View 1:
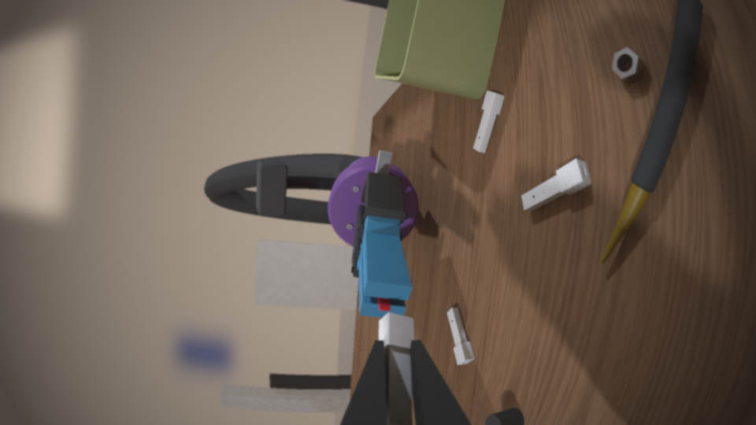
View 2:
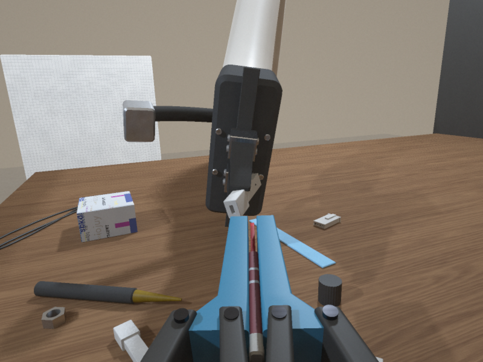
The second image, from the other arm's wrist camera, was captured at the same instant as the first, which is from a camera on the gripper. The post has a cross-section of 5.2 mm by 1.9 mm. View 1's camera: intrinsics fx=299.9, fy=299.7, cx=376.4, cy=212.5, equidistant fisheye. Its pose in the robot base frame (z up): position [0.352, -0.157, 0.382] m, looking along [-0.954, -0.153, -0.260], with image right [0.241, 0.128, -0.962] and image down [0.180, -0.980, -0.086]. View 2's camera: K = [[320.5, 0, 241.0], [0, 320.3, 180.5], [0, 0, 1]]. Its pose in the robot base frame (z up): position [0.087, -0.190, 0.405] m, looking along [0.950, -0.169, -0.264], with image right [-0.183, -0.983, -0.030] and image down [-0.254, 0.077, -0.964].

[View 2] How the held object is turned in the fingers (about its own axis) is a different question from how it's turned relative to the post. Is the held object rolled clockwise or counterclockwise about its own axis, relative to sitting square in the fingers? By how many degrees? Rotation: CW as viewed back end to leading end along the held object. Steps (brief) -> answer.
Across its leading end, its midline runs from [229, 200] to [235, 218]
Square in the fingers, that would run from [233, 201] to [231, 217]
So it's rolled about 25° clockwise
Answer: 25° clockwise
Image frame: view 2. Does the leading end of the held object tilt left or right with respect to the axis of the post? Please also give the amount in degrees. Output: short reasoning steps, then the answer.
Leading end at [232, 209]
30 mm back along its center line: [250, 186]
If it were straight, that would be at [234, 186]
The difference has a component of 16.2 px right
At about 1.55 px/mm, that's 16.2 / 1.55 = 10.5 mm
Its back end leans asin(10.5 / 30) = 20° that way, so its leading end points left
Answer: 20° left
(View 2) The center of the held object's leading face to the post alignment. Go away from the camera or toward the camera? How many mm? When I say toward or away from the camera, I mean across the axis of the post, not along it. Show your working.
View 2: leading end at [232, 209], post at [252, 226]
View 1: leading end at [396, 319], post at [385, 309]
Let g be the gap along the axis, d the offset away from view 2's camera, and s the offset to the right in view 2
s ≈ -10.9 mm
In view 2 it looks 9.8 mm out along the axis: 0.54 g - 0.84 d - 0.05 s = 9.8
In view 1 it looks 4.4 mm out along the axis: 0.64 g + 0.18 d + 0.75 s = 4.4
Solving: g = 19.3 mm, d = 1.4 mm
Answer: 1.4 mm toward
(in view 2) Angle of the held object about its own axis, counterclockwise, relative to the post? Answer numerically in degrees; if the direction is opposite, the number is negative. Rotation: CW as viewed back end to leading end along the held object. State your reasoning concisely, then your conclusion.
Across its leading end, its midline runs from [229, 200] to [235, 218]
Matched to the post, that would run from [231, 200] to [232, 218]
So it's rolled about 15° clockwise
Answer: -15
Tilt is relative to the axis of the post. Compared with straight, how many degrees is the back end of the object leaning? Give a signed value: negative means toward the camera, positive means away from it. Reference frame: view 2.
-2°
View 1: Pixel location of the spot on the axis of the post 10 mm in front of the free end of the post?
[386, 324]
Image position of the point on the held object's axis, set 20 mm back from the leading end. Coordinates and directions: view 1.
[396, 367]
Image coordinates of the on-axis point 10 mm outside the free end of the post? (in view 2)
[252, 216]
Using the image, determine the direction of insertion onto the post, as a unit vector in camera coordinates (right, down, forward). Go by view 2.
[-0.01, 0.41, -0.91]
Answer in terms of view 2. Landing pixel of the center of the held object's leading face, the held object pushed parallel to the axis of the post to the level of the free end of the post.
[230, 228]
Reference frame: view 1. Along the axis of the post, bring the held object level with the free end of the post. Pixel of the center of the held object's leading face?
[391, 291]
